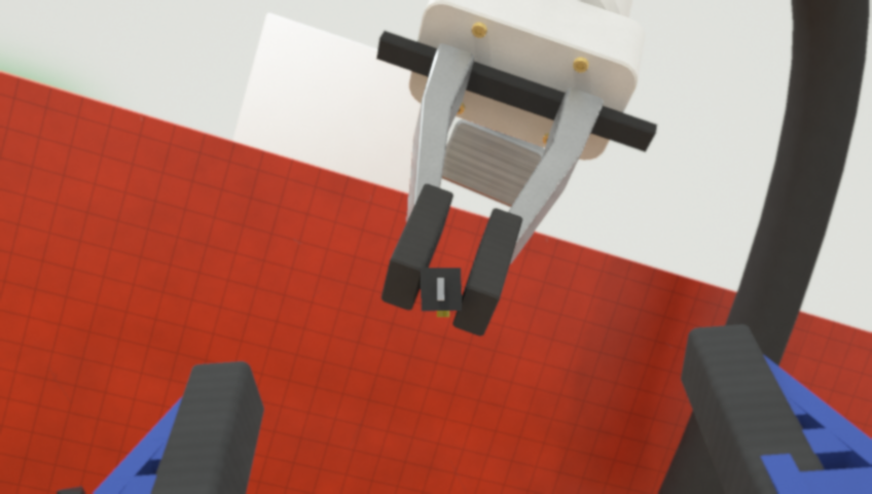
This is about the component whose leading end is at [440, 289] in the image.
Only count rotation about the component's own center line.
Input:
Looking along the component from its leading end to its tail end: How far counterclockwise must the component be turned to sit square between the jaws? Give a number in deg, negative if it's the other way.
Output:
-20
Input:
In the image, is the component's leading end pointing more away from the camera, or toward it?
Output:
Toward
